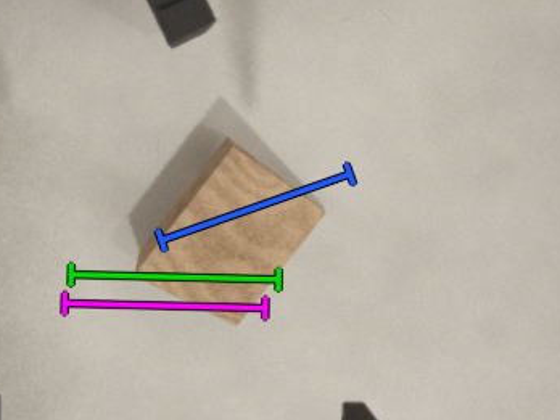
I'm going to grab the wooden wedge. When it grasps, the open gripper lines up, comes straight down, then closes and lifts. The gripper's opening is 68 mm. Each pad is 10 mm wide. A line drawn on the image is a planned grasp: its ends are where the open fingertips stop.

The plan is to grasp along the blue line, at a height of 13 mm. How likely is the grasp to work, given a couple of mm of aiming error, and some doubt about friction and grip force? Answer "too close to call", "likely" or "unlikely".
unlikely
